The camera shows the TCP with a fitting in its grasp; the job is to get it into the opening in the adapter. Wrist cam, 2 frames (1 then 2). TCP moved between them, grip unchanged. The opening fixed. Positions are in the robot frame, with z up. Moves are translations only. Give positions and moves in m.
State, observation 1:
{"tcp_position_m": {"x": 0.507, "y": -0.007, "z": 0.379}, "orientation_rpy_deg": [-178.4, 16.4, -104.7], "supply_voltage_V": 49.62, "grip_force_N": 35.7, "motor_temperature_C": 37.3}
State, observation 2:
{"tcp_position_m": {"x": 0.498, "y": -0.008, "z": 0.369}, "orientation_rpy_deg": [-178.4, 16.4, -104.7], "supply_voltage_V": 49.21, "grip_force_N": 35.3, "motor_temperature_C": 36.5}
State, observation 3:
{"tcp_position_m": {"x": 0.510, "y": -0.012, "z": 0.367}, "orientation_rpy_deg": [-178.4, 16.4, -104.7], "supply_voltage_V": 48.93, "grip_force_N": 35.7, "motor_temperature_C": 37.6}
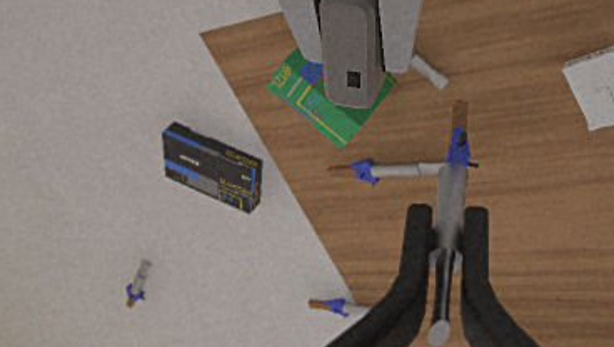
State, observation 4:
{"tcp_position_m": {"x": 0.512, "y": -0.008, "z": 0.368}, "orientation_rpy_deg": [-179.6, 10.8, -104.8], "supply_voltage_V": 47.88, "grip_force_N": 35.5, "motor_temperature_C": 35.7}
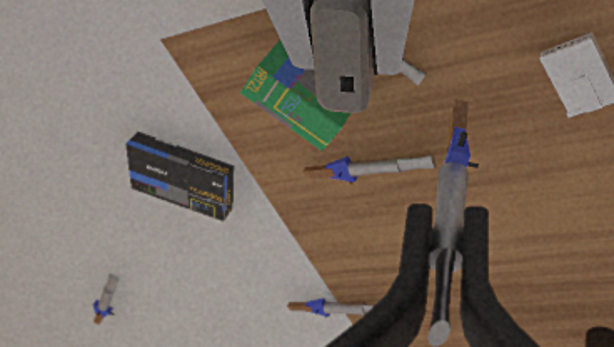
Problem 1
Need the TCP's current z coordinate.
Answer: 0.368
